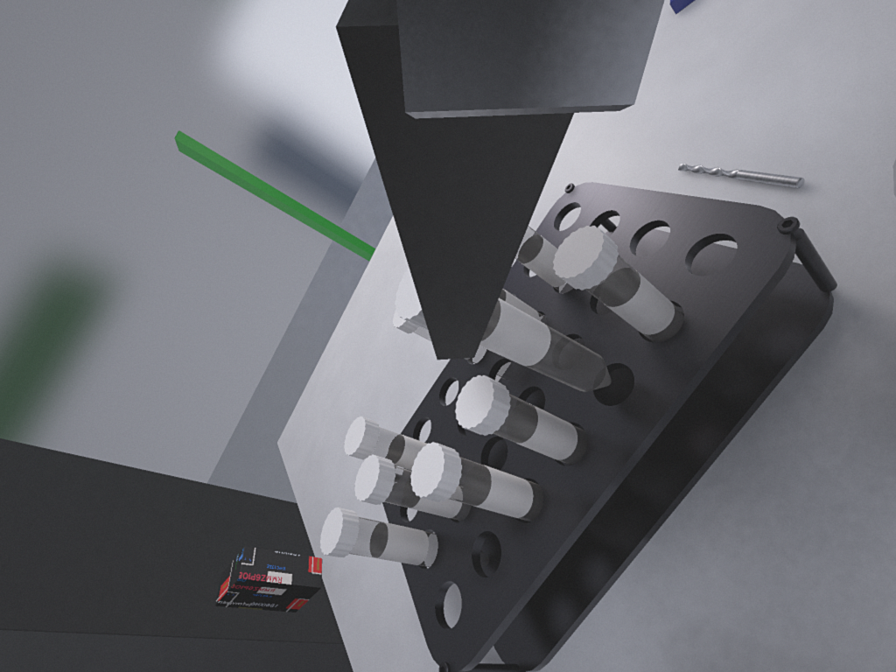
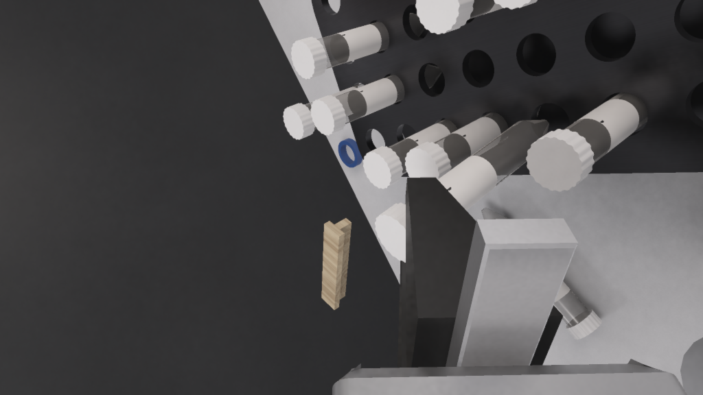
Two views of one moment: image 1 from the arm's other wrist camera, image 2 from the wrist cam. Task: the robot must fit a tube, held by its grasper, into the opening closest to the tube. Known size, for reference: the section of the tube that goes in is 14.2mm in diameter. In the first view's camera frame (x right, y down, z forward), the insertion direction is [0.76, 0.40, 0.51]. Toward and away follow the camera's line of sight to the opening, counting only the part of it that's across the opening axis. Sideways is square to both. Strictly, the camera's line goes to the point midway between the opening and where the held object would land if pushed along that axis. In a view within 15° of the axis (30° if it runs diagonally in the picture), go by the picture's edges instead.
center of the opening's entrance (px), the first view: (613, 384)
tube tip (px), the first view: (606, 381)
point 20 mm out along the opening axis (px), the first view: (580, 363)
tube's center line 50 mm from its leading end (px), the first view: (517, 336)
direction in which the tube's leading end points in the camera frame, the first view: [0.75, 0.33, 0.58]
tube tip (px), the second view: (544, 123)
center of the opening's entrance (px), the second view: (549, 122)
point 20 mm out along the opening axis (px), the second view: (523, 139)
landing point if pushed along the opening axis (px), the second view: (548, 121)
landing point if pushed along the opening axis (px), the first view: (611, 384)
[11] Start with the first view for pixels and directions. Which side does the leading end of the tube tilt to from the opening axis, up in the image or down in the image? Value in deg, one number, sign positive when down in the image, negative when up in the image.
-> -3
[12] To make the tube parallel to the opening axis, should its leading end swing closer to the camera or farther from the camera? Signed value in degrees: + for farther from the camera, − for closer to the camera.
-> -5
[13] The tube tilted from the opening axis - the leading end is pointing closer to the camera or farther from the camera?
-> farther
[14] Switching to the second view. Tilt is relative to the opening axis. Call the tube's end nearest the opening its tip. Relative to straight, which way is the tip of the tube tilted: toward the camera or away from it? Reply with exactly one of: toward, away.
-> toward
